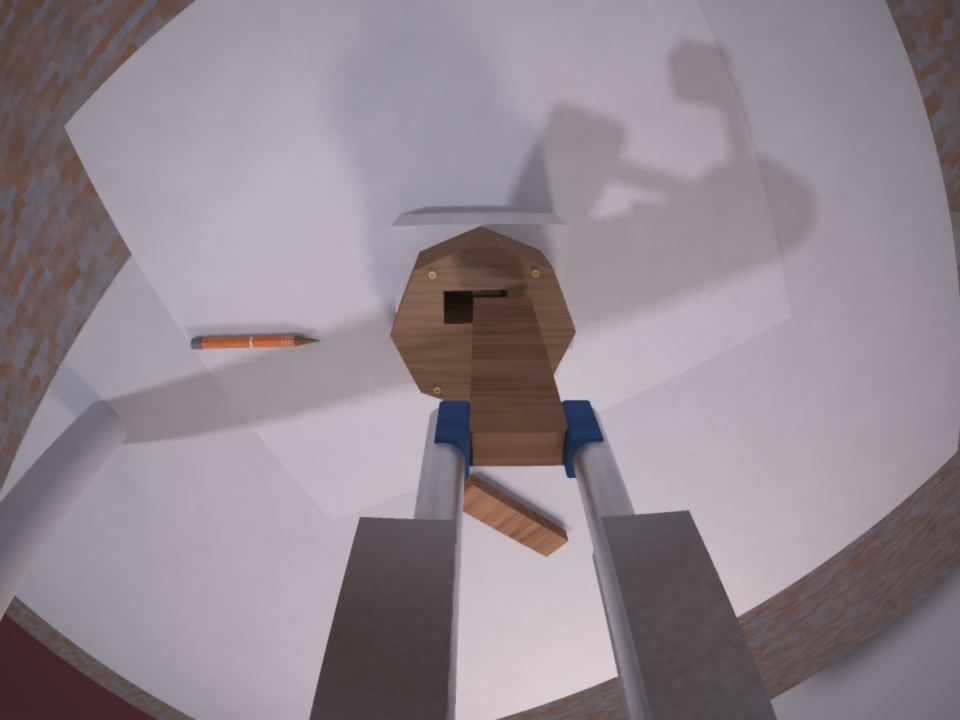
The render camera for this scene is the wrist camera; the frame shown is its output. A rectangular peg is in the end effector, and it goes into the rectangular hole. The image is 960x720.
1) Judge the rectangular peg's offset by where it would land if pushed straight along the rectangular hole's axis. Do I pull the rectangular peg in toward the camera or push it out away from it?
Pull it in toward the camera, 3.1 mm.
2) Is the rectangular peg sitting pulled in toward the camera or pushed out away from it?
Pushed out away from the camera, 3.1 mm.
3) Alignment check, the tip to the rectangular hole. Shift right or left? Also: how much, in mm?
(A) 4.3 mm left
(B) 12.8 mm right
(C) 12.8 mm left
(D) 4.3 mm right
C
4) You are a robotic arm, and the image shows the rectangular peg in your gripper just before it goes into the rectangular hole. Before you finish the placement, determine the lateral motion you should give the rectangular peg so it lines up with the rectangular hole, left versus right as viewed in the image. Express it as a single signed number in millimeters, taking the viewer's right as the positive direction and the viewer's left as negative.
-12.8 mm
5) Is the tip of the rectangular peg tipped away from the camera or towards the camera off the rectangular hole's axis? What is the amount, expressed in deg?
Away, 1°
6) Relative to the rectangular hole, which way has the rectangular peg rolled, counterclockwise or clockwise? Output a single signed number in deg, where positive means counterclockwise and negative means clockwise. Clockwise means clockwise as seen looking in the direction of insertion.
0
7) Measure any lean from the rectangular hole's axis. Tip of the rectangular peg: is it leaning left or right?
Right.
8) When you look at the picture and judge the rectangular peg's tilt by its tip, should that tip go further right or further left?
The tip should go further left.
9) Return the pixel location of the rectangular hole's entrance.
(475, 307)
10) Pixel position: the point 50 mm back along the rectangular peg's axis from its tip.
(507, 351)
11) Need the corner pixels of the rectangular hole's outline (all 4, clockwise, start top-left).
(443, 290), (507, 289), (506, 322), (444, 324)
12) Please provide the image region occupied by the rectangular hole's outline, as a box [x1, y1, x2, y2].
[443, 289, 507, 324]
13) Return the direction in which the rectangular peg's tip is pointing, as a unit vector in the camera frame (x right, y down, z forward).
[0.00, -0.44, 0.90]
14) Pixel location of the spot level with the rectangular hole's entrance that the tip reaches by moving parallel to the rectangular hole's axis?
(501, 308)
